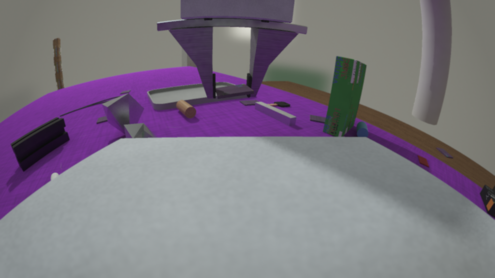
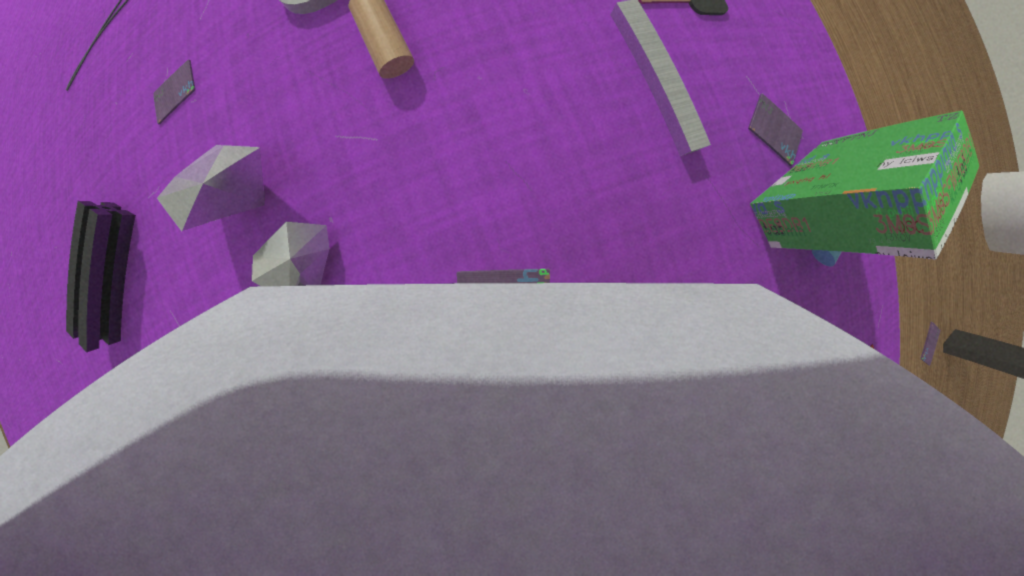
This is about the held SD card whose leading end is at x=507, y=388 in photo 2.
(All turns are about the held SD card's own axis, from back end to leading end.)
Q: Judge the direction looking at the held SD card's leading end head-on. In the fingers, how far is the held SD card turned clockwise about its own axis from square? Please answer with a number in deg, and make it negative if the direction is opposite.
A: -7

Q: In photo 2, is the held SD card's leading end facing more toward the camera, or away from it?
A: away

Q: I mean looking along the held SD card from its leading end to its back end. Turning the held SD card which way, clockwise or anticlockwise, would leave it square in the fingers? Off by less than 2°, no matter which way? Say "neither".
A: clockwise

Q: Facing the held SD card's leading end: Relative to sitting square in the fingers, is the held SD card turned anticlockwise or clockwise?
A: anticlockwise

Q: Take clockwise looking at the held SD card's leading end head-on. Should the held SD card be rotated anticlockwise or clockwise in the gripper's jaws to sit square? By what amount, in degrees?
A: 7° clockwise
